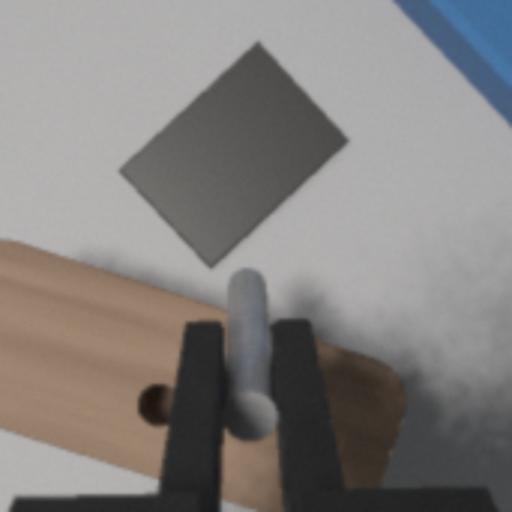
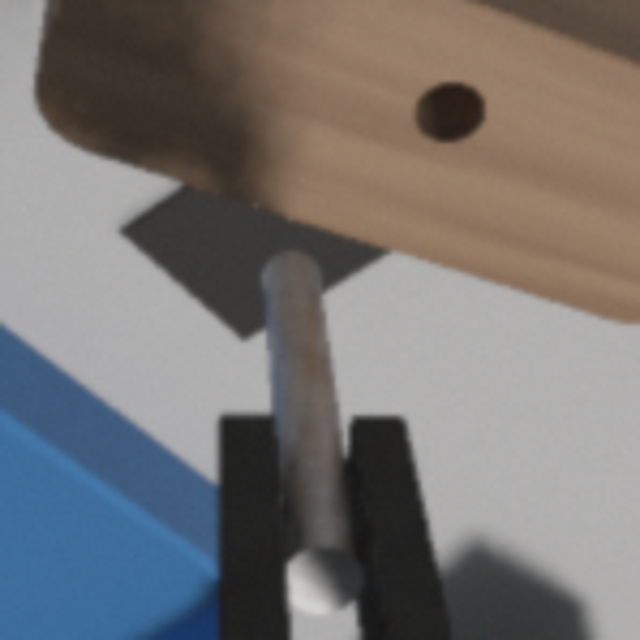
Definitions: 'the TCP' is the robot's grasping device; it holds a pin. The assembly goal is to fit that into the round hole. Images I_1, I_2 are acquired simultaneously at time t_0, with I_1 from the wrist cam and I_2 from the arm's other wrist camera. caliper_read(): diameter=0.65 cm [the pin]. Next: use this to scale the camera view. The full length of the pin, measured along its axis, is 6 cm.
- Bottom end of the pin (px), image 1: (247, 286)
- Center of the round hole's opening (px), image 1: (159, 405)
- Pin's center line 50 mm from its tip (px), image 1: (249, 387)
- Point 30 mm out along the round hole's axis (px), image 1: (145, 414)
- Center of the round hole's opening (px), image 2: (449, 112)
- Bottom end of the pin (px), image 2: (291, 278)
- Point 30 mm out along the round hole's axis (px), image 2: (474, 311)
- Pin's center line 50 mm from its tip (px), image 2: (316, 512)
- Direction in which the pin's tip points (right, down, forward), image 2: [-0.07, -0.55, 0.84]
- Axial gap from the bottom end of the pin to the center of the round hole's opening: 4 mm
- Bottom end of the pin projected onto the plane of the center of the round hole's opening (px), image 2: (290, 255)
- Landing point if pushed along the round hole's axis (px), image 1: (247, 287)
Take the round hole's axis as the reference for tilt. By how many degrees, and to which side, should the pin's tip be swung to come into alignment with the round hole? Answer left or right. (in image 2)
3 degrees, right
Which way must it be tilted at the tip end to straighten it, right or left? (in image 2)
right
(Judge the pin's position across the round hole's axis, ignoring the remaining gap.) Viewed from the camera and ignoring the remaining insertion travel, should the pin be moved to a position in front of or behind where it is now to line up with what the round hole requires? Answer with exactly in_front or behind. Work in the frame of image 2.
in_front
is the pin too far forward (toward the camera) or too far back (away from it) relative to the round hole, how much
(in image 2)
too far back, 18 mm
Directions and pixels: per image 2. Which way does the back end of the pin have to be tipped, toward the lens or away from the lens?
Away from the lens
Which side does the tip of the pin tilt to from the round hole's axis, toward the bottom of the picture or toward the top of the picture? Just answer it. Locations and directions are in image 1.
Up
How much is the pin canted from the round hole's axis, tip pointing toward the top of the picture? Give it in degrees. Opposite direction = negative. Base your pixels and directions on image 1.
19
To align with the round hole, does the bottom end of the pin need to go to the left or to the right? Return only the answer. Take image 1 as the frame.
Left
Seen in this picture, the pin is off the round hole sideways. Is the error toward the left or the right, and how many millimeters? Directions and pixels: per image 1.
Toward the right, 15 mm
